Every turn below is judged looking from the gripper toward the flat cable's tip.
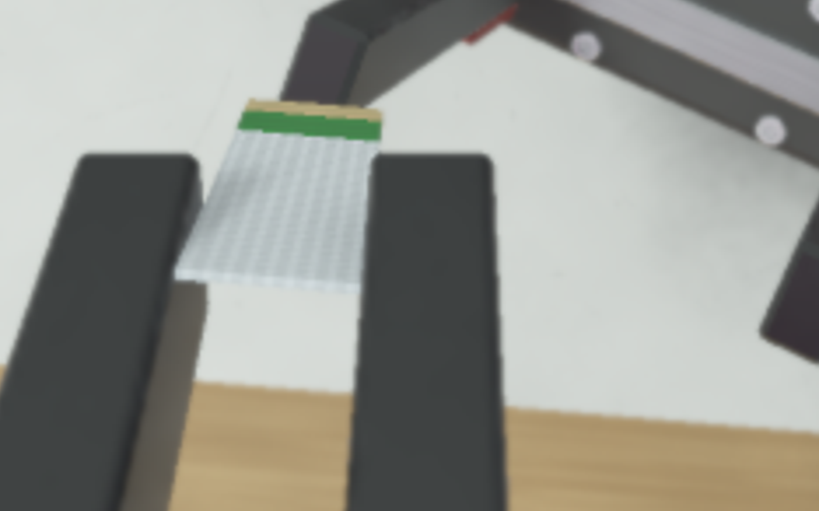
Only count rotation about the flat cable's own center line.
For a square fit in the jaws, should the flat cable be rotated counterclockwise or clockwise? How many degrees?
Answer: Counterclockwise, 5°

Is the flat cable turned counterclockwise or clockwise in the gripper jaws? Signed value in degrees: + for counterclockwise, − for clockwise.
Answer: -5
